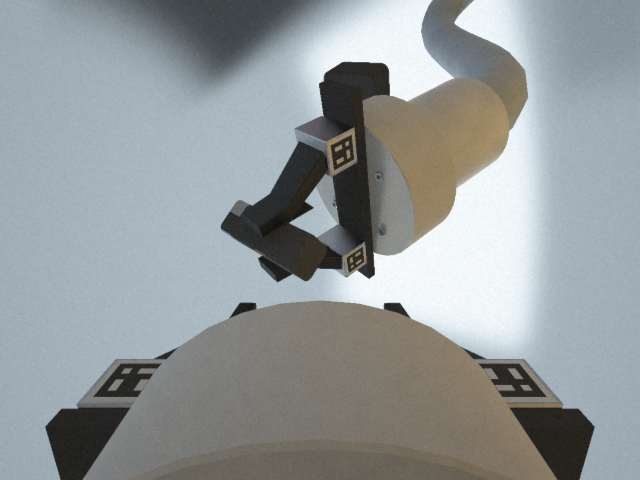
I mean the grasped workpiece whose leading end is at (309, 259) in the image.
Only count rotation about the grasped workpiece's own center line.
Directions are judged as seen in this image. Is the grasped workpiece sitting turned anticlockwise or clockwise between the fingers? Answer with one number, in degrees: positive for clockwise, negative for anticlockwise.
-27.6
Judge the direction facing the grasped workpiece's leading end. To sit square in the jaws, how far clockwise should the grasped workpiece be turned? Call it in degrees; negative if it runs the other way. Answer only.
+27.6
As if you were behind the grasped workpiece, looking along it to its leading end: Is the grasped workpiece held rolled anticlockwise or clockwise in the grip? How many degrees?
clockwise, 27.6°
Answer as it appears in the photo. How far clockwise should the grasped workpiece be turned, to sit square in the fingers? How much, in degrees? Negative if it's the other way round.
+27.6
